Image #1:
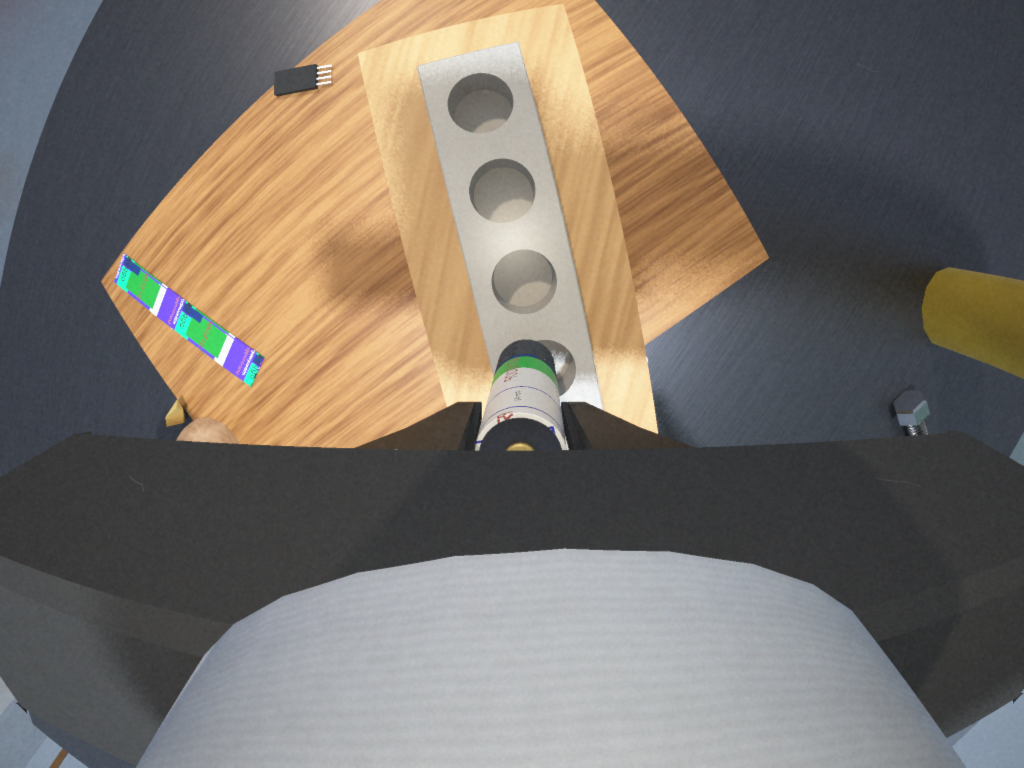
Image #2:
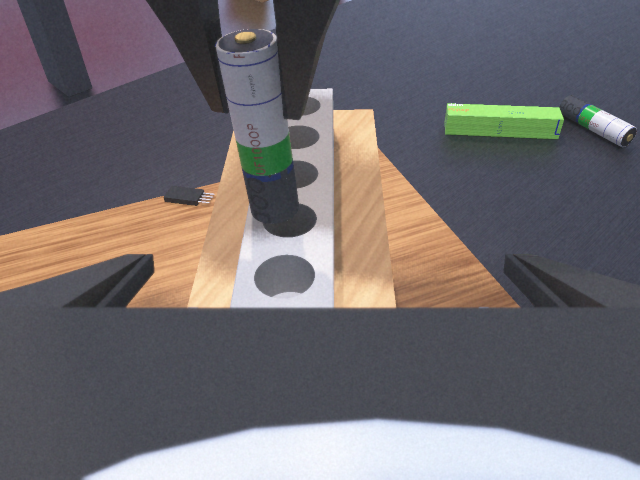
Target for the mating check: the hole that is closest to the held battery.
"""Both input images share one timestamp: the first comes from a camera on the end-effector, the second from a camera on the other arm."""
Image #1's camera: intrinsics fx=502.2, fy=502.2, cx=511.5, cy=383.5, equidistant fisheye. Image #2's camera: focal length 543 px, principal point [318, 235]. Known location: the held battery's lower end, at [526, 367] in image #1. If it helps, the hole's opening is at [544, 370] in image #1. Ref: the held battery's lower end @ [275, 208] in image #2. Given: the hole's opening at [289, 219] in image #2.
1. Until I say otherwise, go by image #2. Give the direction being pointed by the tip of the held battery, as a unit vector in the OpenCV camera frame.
[0.08, 0.74, 0.67]
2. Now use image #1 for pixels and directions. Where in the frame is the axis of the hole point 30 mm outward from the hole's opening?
[551, 399]
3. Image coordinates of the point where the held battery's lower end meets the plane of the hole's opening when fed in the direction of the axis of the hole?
[525, 365]
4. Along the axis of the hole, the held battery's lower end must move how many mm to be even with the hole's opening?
2.7 mm
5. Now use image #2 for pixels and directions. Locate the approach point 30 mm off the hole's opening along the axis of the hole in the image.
[283, 151]
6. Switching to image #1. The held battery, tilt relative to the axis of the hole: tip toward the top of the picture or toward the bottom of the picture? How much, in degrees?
1° up
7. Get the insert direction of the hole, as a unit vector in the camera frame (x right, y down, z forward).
[0.00, -0.28, 0.96]
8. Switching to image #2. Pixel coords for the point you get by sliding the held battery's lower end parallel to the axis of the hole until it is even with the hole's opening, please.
[275, 214]
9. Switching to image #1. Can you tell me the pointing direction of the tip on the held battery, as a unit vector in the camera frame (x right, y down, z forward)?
[0.04, -0.30, 0.95]
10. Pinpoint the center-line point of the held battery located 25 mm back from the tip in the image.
[524, 392]
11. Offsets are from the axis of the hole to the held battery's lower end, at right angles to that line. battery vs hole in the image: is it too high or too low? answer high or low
high
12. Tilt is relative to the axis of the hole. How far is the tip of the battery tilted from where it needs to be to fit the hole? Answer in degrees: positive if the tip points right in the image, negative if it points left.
+3°
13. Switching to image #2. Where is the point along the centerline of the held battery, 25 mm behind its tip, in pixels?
[265, 152]
